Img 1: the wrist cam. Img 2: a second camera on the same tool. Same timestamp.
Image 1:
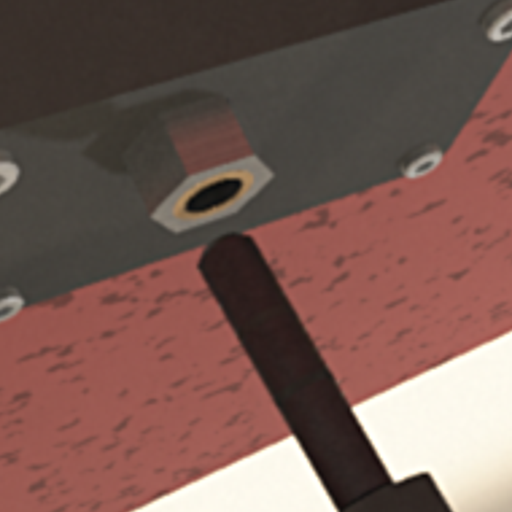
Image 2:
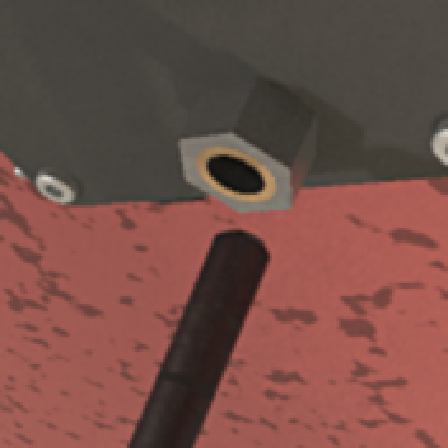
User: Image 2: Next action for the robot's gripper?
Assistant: Tilt the gripped audio plug's back end 2° to the left and 5° toward the viewer, pivoting on its tip. Shift the gripped audio plug 4 mm to the left. Then push it straight in.
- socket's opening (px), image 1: (213, 195)
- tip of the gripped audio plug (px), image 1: (221, 246)
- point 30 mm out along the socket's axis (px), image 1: (344, 457)
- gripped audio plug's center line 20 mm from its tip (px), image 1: (320, 418)
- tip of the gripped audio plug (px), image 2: (245, 240)
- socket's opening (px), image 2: (235, 175)
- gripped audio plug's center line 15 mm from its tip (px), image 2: (191, 371)
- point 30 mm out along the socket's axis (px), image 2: (119, 426)
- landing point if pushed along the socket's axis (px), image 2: (268, 189)
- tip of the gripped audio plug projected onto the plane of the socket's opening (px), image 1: (193, 190)
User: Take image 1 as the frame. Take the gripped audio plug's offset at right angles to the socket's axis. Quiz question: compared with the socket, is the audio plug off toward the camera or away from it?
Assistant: Toward it
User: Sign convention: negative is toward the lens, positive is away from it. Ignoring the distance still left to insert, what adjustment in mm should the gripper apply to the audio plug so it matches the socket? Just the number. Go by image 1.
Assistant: 3
